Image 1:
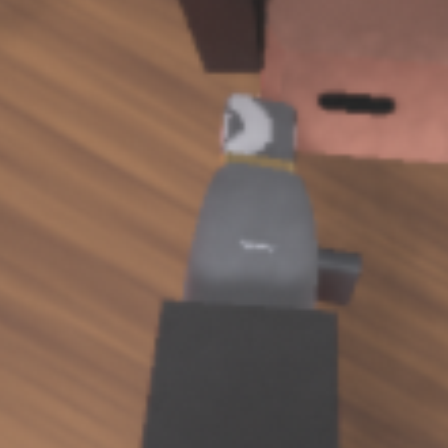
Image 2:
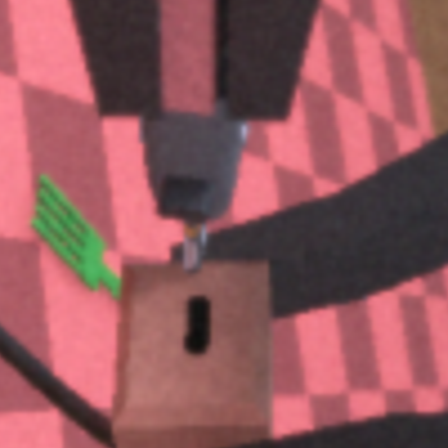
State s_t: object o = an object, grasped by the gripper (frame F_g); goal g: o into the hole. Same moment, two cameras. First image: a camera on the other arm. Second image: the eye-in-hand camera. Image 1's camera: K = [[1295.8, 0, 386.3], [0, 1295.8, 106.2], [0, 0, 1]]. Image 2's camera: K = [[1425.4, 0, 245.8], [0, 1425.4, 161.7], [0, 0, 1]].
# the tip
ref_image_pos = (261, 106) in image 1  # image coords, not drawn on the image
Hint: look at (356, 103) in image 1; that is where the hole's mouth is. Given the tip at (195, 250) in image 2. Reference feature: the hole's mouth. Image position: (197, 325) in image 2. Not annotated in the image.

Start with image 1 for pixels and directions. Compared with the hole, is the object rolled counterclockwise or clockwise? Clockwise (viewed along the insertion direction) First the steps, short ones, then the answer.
Across its tip, its midline runs from (226, 99) to (296, 112)
Matched to the hole, that would run from (225, 103) to (297, 109)
So it's rolled about 7° clockwise
So: Clockwise
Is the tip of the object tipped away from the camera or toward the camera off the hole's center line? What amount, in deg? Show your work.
If it were straight, the object would be seen about 45° from end-on
It's seen about 41° from end-on
Its rear end leans 45 - 41 = 4° toward the camera, so its tip points away from the camera
So: 4° away
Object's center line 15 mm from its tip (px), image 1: (252, 239)
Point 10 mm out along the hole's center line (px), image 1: (357, 193)
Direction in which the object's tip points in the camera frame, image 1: [-0.03, -0.66, 0.75]
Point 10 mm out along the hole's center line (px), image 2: (190, 270)
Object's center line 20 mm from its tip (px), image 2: (195, 125)
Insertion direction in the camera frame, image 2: [0.04, 0.59, 0.81]
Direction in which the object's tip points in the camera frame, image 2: [-0.03, 0.59, 0.81]
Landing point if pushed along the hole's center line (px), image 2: (195, 255)
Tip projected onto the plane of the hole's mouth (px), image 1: (262, 98)
